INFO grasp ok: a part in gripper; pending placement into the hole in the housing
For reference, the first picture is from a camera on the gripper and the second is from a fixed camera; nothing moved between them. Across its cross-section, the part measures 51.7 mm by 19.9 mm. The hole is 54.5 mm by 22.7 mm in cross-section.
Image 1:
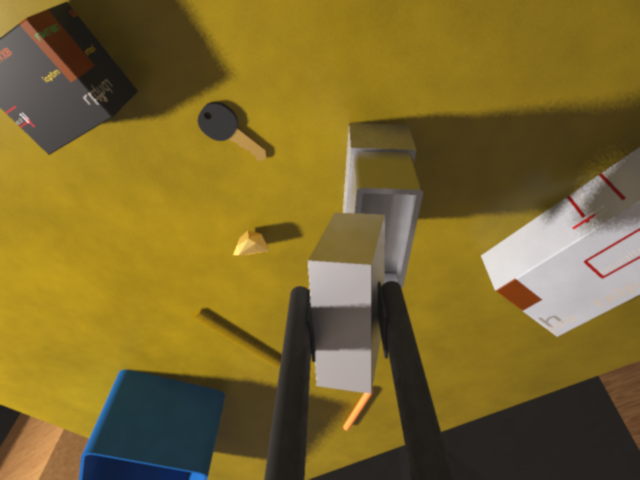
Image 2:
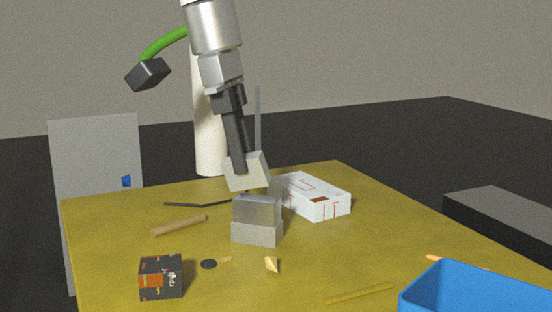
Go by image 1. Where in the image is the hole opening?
[382, 243]

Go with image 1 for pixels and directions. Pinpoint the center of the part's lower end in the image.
[360, 270]

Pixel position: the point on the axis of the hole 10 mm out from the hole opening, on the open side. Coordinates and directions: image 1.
[384, 257]

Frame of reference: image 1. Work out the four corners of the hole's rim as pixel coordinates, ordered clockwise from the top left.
[362, 193], [416, 194], [398, 285], [353, 283]

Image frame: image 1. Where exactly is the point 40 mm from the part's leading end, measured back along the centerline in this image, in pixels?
[342, 329]

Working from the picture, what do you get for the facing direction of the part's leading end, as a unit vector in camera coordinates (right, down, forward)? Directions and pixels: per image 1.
[0.24, -0.42, 0.88]

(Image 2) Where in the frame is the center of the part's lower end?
[251, 185]

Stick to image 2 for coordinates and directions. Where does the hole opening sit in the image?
[256, 198]

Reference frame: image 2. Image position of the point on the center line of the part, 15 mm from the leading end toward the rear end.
[247, 175]

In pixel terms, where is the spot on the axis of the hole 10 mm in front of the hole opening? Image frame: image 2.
[256, 191]

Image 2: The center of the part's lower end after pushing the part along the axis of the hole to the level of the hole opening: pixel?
[251, 201]

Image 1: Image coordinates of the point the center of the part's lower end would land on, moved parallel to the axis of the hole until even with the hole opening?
[357, 238]

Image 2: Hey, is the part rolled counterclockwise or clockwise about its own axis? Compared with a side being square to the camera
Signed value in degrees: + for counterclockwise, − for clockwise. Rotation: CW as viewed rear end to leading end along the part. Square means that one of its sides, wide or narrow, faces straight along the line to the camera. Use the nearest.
-24

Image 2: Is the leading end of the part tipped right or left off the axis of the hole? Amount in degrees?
right, 17°

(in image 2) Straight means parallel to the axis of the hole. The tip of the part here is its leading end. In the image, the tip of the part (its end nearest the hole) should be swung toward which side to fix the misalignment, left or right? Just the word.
left

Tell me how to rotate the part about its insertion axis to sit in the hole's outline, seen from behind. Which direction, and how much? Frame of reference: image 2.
Clockwise, 6 degrees

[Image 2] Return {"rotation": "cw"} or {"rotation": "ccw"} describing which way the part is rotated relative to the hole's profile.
{"rotation": "ccw"}

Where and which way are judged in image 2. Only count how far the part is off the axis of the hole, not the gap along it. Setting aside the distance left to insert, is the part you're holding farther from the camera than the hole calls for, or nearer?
Nearer

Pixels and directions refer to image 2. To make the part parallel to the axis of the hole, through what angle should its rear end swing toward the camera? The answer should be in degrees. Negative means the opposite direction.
-7

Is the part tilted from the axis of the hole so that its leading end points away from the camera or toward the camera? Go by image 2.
away

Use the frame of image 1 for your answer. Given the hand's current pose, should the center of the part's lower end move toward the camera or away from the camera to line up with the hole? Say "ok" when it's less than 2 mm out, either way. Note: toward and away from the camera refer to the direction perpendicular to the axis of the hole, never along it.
away
